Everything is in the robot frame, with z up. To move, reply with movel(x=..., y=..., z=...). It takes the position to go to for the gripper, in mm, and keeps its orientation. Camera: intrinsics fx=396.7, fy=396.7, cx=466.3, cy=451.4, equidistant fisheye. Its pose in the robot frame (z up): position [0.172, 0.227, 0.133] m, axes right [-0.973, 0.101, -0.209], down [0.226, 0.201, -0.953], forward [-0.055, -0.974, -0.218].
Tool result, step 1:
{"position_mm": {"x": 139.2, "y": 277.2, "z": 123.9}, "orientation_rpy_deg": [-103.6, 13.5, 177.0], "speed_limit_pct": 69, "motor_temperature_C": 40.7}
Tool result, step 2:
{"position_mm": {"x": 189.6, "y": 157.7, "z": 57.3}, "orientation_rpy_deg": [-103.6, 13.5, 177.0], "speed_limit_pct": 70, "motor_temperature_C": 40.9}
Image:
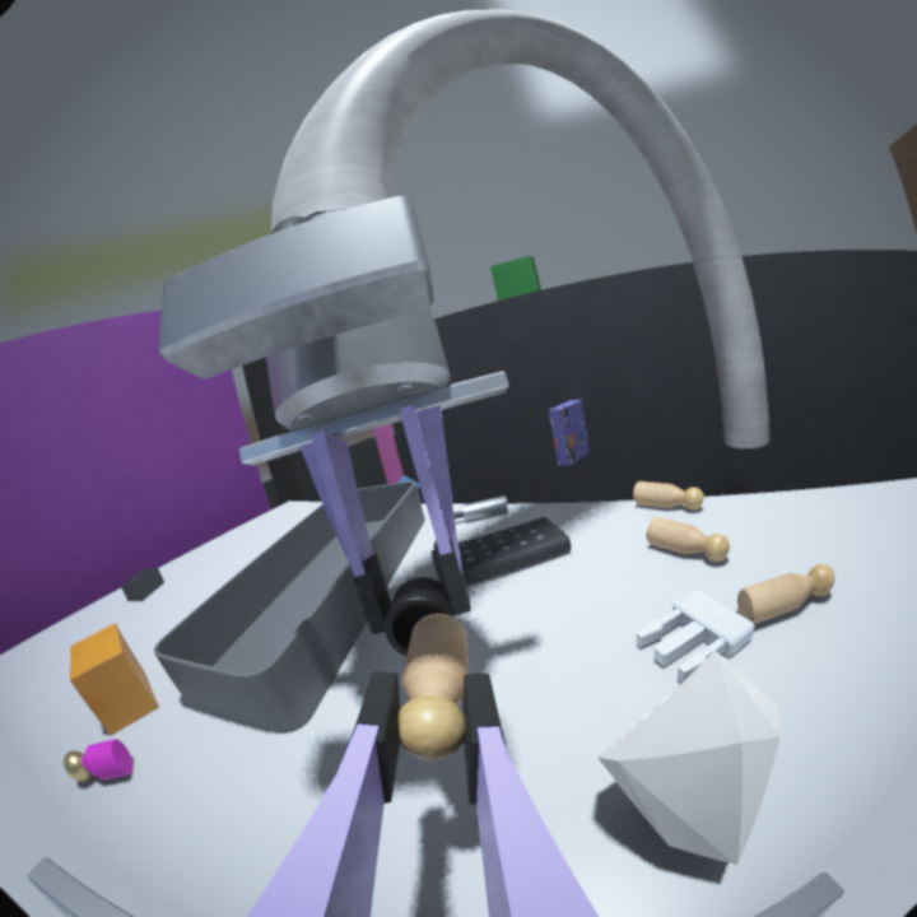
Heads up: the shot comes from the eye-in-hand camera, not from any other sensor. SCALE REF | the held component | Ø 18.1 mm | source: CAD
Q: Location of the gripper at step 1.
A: {"x": 139.2, "y": 277.2, "z": 123.9}
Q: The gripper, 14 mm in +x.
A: movel(x=203.6, y=157.7, z=57.3)
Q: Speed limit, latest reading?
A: 70%
